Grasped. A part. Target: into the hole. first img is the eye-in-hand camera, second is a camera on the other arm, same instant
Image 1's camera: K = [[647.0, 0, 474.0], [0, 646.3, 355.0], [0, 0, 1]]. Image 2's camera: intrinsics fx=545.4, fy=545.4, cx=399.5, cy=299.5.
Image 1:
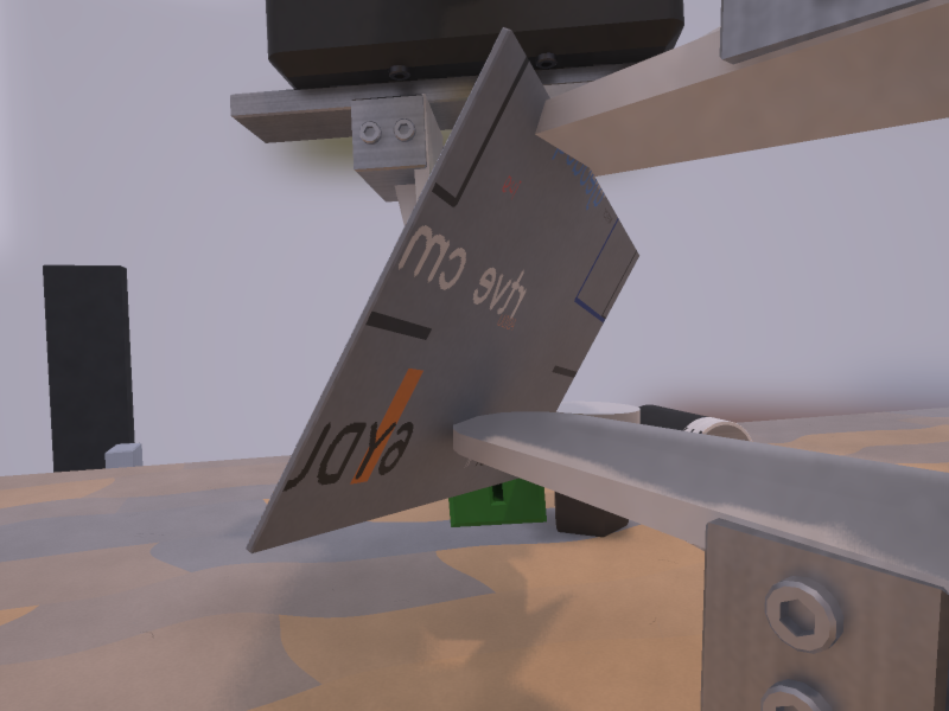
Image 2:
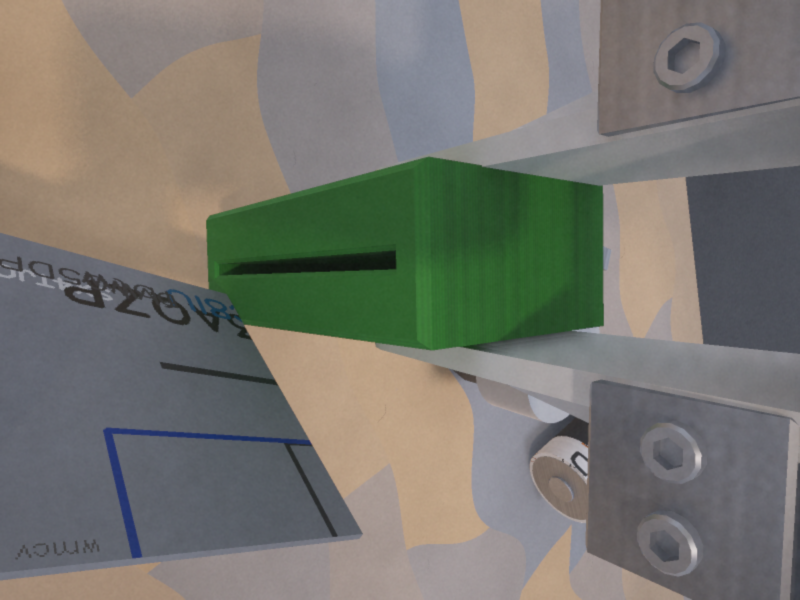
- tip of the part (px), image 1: (577, 367)
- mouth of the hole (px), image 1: (488, 376)
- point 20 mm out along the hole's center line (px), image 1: (481, 382)
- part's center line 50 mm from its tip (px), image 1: (500, 342)
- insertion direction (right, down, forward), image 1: [0.08, -0.02, 1.00]
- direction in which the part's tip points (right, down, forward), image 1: [0.37, 0.09, 0.93]
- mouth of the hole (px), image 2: (281, 266)
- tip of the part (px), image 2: (280, 391)
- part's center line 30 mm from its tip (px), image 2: (69, 362)
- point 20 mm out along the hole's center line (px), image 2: (144, 267)
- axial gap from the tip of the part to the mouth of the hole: 1 mm
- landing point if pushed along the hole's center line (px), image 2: (287, 390)
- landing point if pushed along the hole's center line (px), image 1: (577, 367)
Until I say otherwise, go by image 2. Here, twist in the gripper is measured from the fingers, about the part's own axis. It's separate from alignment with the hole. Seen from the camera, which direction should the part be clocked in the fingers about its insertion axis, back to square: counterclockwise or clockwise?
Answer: counterclockwise
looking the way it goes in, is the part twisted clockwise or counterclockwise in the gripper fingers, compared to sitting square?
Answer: clockwise
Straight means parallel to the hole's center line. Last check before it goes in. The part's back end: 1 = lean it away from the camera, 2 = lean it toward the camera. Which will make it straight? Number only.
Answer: 1
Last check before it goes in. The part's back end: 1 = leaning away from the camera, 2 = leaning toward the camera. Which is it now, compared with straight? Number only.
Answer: 2
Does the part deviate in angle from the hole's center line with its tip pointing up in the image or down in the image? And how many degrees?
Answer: down, 15.3°
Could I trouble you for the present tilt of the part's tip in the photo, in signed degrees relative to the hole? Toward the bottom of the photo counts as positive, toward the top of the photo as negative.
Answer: +15.3°
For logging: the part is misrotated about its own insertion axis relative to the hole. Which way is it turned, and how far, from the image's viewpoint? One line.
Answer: clockwise 32.6 degrees
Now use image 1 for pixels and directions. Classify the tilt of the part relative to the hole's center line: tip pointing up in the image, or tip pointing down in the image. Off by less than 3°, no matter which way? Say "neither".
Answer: down
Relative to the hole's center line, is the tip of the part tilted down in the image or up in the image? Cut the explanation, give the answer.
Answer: down
